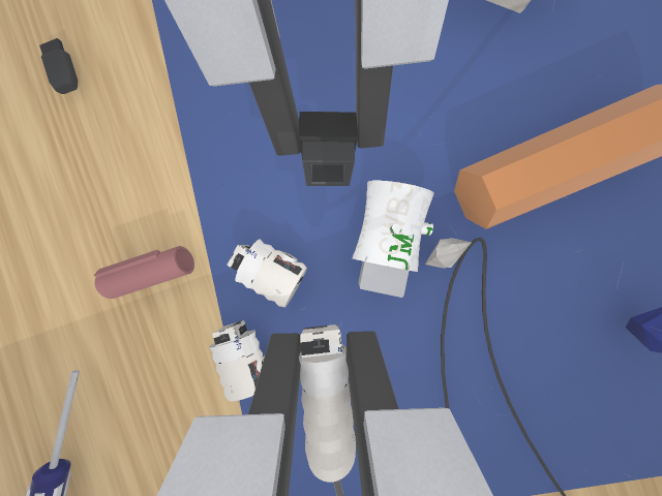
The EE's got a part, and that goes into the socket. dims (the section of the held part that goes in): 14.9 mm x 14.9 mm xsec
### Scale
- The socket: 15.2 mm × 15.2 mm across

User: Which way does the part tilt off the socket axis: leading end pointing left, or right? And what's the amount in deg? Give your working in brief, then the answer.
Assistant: Leading end at (320, 328)
30 mm back along its center line: (327, 410)
If it were straight, that would be at (320, 412)
The difference has a component of 7.1 px right
At about 2.66 px/mm, that's 7.1 / 2.66 = 2.7 mm
Its tail end leans asin(2.7 / 30) = 5° that way, so its leading end points left
So: left, 5 degrees
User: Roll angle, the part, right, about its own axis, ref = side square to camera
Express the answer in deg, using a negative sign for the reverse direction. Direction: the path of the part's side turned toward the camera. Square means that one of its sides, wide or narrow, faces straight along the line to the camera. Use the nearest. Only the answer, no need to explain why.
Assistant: -1
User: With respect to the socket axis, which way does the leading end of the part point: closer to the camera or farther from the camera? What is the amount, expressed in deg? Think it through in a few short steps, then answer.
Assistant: If it were straight, the part would be seen about 95° from end-on
It's seen about 98° from end-on
Its tail end leans 98 - 95 = 3° farther from the camera, so its leading end points closer to the camera
So: closer, 3 degrees
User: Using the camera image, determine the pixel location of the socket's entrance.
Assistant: (328, 175)
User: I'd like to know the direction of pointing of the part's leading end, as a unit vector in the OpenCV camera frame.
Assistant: [-0.10, -0.98, 0.16]
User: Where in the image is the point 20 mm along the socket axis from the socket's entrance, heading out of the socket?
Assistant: (328, 216)
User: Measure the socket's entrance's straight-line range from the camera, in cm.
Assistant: 11.7 cm
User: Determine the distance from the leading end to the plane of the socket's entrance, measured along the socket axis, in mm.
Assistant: 67.3 mm
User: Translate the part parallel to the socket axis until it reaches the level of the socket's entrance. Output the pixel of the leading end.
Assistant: (319, 175)
